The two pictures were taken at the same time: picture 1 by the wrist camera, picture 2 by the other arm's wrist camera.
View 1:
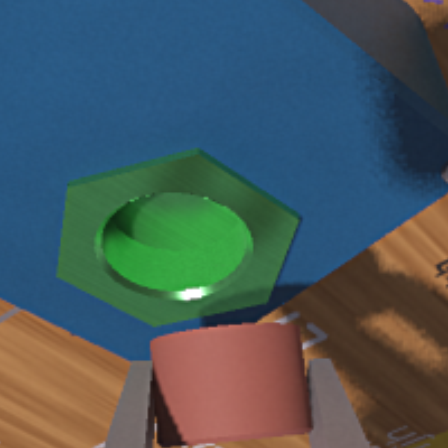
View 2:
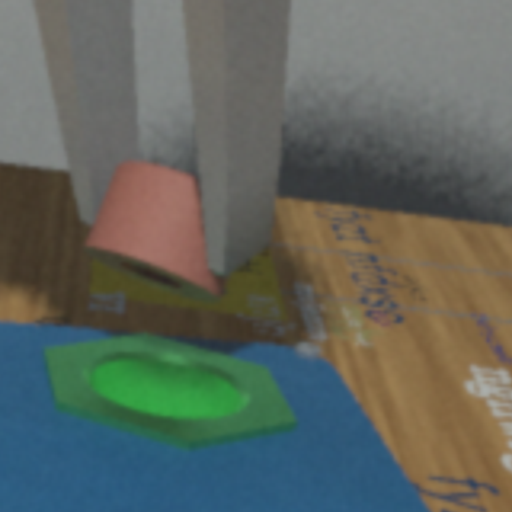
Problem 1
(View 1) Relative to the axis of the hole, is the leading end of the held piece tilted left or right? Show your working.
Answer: Leading end at [225, 335]
10 mm back along its center line: [231, 396]
If it were straight, that would be at [226, 386]
The difference has a component of 5.8 px right
At about 6.04 px/mm, that's 5.8 / 6.04 = 1.0 mm
Its back end leans asin(1.0 / 10) = 6° that way, so its leading end points left
So: Left
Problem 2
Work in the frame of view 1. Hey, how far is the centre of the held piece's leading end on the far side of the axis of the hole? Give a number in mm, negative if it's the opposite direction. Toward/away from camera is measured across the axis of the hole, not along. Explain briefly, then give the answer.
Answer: View 1: leading end at [225, 335], hole at [173, 249]
View 2: leading end at [151, 275], hole at [166, 383]
Let g be the gap along the axis, d the offset away from view 1's camera, and s the offset to the right in view 1
s ≈ 9.2 mm
In view 1 it looks 14.5 mm out along the axis: 0.75 g + 0.67 d - 0.03 s = 14.5
In view 2 it looks -5.5 mm across the axis (right is positive): 0.6 d - 0.8 s = -5.5
Solving: g = 16.9 mm, d = 3.1 mm
So: 3.1
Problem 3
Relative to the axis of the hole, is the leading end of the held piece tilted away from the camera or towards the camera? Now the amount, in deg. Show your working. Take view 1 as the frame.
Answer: If it were straight, the held piece would be seen about 54° from end-on
It's seen about 83° from end-on
Its back end leans 83 - 54 = 29° away from the camera, so its leading end points towards the camera
So: Towards, 29 degrees
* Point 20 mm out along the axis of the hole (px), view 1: [170, 339]
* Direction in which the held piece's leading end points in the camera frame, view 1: [-0.09, -0.93, 0.35]
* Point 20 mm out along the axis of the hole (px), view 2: [182, 277]
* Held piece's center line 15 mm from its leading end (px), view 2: [181, 198]
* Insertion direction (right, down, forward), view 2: [-0.10, 0.95, 0.30]
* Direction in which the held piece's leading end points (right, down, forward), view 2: [-0.38, 0.92, -0.13]
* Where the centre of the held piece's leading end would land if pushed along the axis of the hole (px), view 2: [138, 362]
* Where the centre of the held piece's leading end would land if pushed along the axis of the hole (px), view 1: [223, 260]
